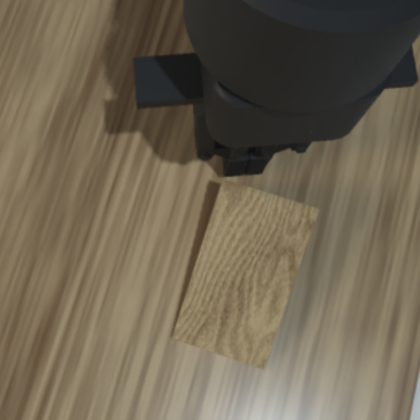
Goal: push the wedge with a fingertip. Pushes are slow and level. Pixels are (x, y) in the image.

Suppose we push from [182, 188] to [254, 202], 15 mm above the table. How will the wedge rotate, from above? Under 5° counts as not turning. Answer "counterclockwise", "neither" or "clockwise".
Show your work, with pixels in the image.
In the image, it goes mostly right.
The center of mass is at [248, 256].
The push's line passes above the center of mass.
Pushing right, above the center of mass, turns it clockwise.
Answer: clockwise
